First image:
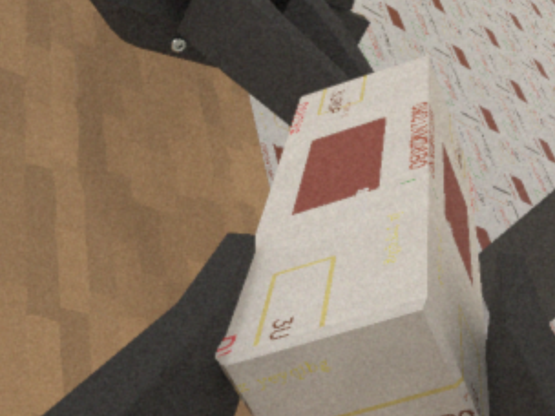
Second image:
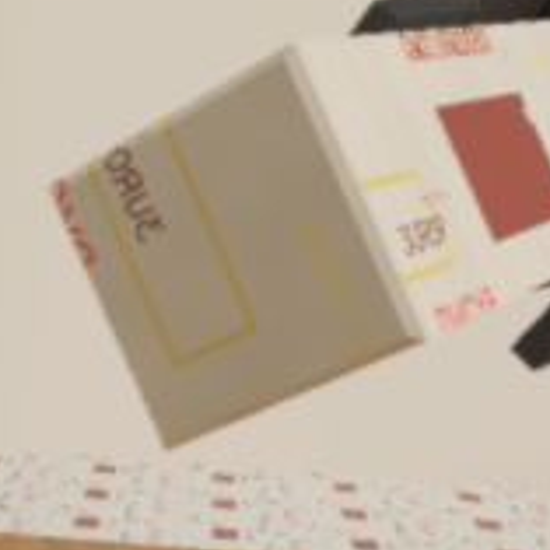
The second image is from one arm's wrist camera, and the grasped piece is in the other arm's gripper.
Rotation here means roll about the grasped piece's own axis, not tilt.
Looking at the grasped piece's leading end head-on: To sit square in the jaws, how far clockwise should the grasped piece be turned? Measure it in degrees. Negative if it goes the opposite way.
-24
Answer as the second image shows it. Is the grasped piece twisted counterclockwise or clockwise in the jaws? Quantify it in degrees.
24 degrees clockwise
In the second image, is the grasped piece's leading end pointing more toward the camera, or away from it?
toward
